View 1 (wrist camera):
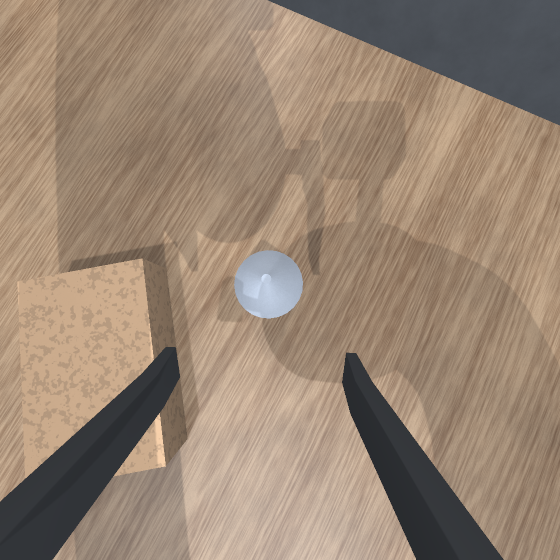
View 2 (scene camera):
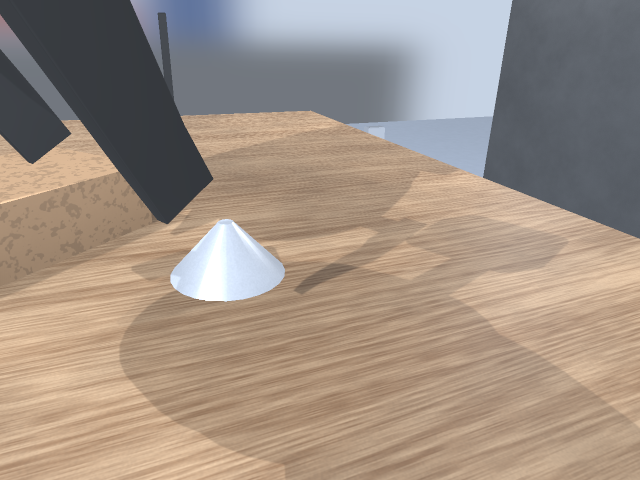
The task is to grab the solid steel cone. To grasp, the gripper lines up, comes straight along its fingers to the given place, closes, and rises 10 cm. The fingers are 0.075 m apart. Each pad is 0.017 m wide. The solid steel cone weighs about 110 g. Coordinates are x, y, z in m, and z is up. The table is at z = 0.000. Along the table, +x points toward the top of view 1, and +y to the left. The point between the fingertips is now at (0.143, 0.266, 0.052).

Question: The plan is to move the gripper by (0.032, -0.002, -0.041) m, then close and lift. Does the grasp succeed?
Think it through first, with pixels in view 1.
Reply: Open fingertips: (209, 298) and (330, 301)
Their height above the table: 0.011 m
Way in: clear.
The fingers overlap it by 0.003 m from their tips.
They meet a corner or a slope.
That's too steep for friction to hold.
Answer: No
